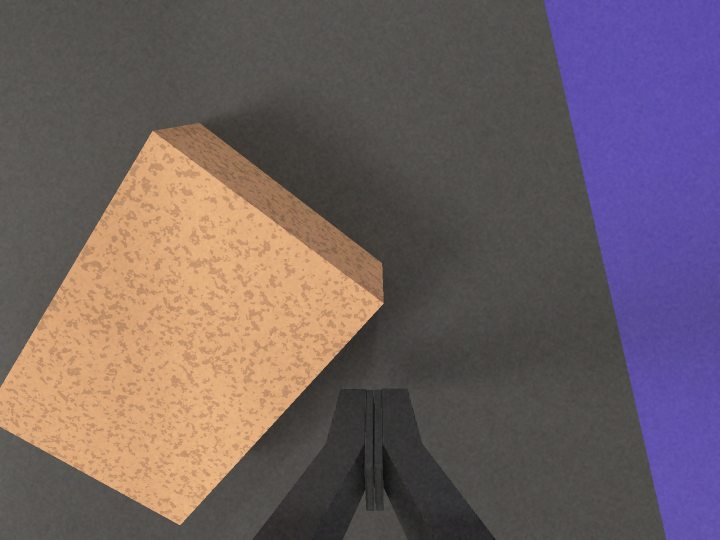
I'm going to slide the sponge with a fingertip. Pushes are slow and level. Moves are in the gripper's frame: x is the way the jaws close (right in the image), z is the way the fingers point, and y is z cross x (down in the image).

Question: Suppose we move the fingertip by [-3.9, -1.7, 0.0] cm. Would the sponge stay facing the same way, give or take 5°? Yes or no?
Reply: Yes
